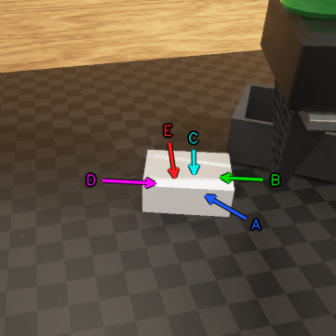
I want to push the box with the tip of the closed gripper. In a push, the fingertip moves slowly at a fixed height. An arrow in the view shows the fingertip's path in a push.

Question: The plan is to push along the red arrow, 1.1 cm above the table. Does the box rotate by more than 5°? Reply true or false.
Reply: true
